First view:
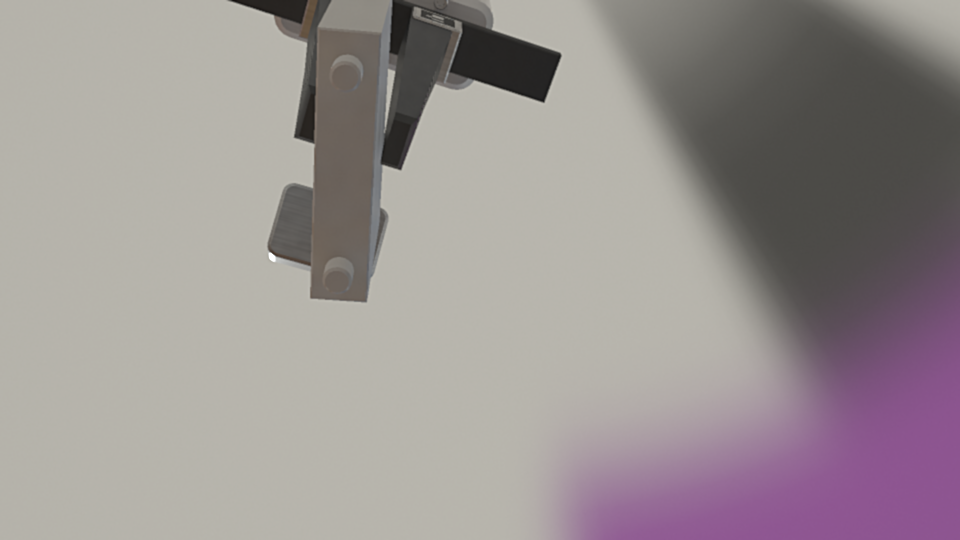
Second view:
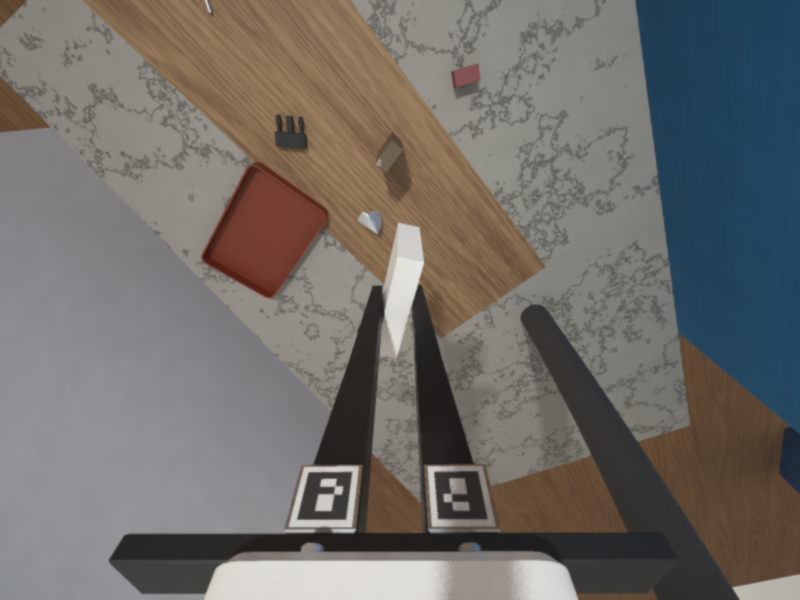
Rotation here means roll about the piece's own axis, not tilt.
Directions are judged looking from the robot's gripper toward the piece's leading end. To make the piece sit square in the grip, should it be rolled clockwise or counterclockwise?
counterclockwise
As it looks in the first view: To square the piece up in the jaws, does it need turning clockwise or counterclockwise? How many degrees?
clockwise, 13°
